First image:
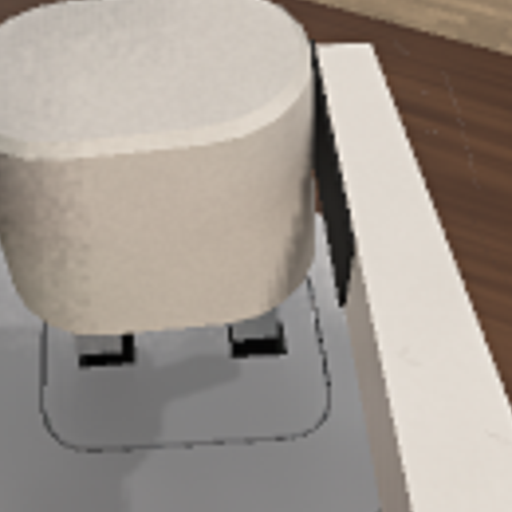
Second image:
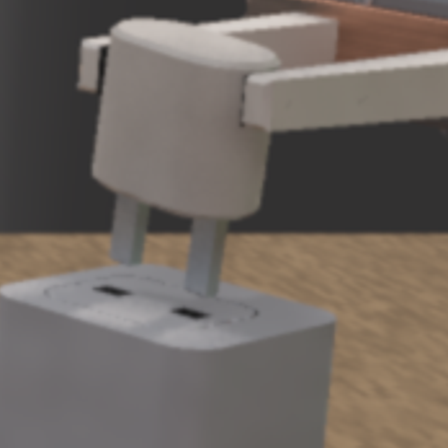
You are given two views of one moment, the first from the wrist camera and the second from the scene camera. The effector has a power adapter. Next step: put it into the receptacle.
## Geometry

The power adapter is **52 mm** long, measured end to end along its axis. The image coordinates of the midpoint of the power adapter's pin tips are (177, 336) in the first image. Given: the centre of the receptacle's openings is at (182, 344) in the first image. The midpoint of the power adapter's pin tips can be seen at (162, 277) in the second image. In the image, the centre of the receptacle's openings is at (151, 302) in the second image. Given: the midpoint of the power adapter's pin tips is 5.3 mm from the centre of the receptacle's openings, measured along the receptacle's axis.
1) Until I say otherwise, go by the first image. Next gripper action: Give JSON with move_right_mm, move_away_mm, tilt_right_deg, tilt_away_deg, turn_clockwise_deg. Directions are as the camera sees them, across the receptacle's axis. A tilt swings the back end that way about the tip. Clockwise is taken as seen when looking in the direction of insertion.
{"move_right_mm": 0.7, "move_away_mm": 2.1, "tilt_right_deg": 5, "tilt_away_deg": -1, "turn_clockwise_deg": -1}

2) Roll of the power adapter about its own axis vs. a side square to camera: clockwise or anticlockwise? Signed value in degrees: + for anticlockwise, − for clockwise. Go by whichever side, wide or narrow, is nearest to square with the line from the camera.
-5
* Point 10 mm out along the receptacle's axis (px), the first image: (181, 304)
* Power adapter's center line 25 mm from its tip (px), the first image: (157, 222)
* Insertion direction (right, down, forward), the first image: [0.02, 0.67, 0.74]
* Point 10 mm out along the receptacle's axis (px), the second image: (154, 256)
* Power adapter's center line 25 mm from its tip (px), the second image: (178, 165)
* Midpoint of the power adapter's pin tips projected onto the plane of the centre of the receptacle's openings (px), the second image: (160, 301)
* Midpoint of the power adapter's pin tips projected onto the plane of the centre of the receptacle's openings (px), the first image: (177, 356)
